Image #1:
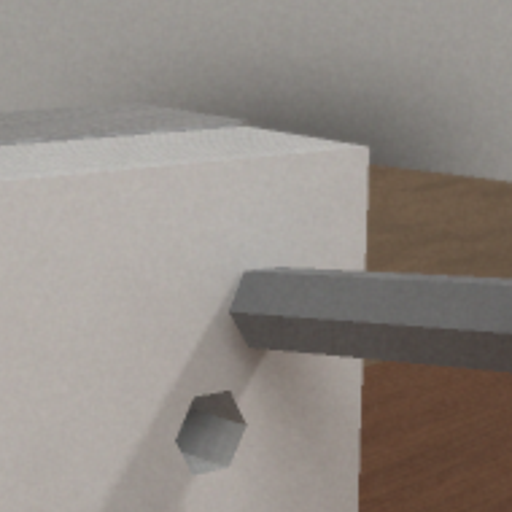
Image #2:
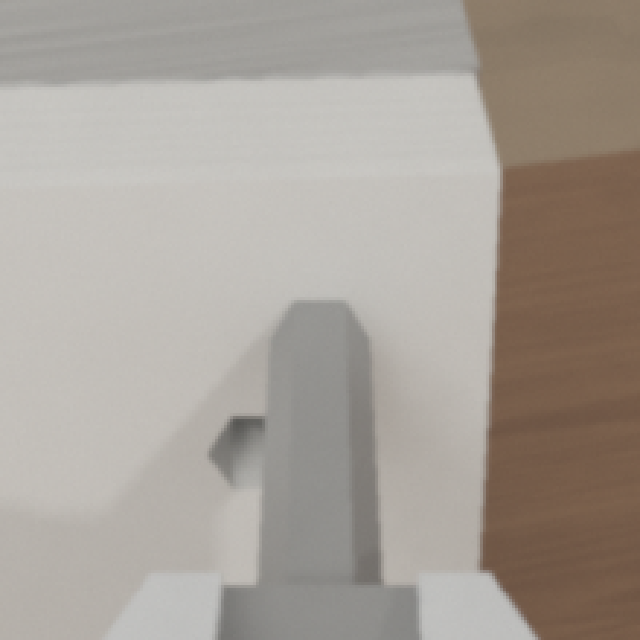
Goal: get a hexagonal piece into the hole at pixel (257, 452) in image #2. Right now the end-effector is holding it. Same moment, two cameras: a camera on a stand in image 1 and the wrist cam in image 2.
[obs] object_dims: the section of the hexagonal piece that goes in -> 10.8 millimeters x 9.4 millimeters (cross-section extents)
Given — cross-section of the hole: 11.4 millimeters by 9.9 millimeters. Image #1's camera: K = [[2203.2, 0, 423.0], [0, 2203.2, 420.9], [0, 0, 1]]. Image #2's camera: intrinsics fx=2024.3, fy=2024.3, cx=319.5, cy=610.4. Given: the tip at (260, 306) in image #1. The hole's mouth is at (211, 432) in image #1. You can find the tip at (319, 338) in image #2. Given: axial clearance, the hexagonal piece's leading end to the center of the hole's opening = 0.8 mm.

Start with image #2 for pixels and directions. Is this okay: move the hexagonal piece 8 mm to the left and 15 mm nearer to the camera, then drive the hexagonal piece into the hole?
Not yet. That move goes the wrong way. Tilt the hexagonal piece's back end 3° to the right and 7° further from the camera, pivoting on its tip. Shift the hexagonal piece 8 mm to the left and 15 mm further from the camera. Then guide it straight in.
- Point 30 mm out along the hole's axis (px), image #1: (383, 487)
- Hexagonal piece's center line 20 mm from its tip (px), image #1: (368, 314)
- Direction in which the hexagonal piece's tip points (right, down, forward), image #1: [-0.67, -0.08, 0.73]
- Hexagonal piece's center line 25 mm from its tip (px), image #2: (319, 446)
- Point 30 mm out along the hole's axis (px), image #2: (267, 624)
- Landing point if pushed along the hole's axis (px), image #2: (319, 334)
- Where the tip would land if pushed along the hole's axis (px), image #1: (256, 305)
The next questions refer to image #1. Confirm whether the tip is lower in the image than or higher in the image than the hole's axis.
Higher
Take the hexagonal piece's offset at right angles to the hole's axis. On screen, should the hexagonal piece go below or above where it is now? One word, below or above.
below
